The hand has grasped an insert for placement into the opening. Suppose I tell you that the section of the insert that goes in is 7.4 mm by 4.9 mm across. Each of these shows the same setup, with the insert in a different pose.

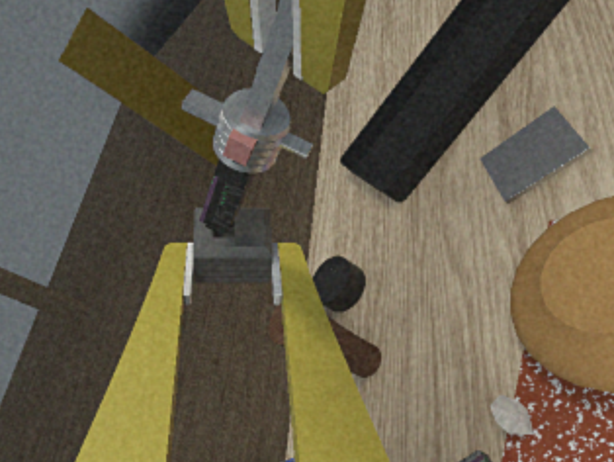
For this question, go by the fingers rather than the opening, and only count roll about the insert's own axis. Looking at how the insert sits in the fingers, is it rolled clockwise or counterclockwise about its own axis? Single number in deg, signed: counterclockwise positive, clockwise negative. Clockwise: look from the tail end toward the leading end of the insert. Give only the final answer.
29.6
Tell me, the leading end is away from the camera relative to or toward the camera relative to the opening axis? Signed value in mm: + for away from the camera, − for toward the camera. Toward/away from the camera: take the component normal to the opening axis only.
-4.8
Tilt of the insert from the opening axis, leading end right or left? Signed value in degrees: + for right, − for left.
-14.6

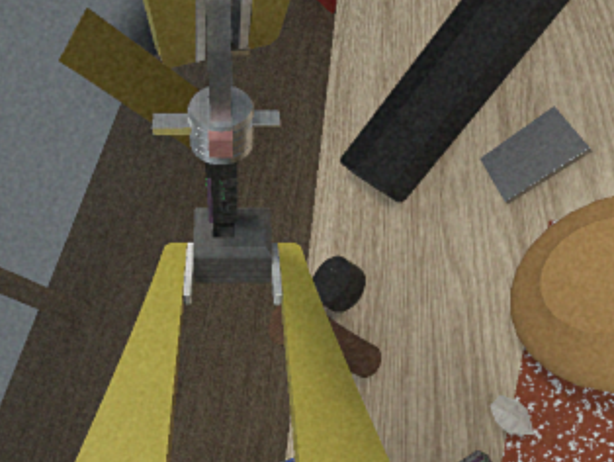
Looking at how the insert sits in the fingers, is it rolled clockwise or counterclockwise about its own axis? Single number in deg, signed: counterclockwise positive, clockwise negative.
-22.3
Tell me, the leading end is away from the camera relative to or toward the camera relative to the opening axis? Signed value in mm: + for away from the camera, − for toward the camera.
1.4
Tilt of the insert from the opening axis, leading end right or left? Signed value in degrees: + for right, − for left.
0.0

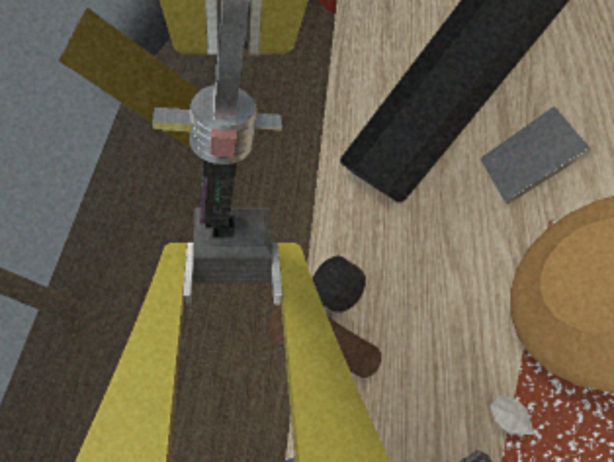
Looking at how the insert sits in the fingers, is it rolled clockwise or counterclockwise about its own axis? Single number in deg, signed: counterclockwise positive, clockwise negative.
0.1
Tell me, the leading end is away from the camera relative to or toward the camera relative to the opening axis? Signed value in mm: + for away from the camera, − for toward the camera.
0.2
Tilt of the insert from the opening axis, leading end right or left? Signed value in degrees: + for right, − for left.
-5.6

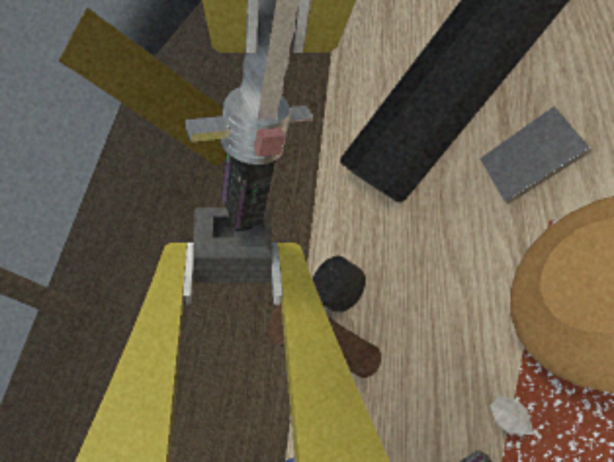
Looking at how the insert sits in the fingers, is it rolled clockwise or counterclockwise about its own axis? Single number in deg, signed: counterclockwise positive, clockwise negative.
17.6
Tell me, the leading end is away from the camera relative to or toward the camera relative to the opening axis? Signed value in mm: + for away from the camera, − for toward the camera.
-1.1
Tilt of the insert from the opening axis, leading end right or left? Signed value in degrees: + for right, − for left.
-5.8

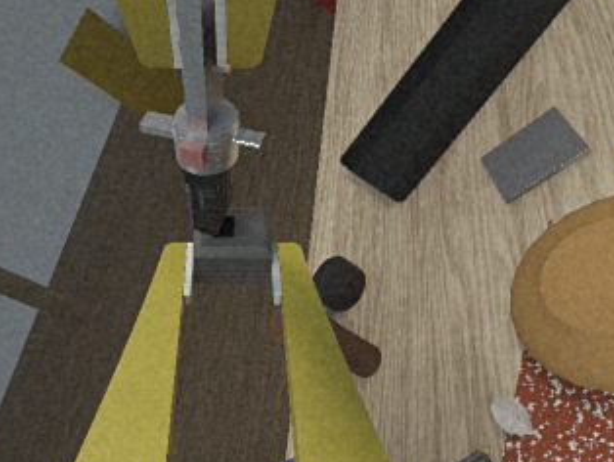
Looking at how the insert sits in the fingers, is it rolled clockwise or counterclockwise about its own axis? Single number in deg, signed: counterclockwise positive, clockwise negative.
-17.4
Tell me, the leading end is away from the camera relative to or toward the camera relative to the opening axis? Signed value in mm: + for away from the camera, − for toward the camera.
-0.6
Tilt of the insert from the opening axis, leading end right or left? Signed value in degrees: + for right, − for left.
0.0

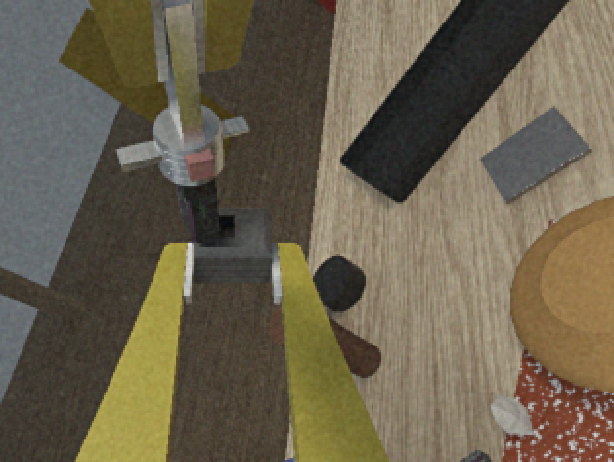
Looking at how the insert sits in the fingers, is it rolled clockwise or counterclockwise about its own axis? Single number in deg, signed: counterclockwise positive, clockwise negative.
0.0
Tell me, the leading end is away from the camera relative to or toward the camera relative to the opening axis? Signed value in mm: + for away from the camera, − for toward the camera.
-4.6
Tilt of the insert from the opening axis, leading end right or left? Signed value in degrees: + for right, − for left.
1.6
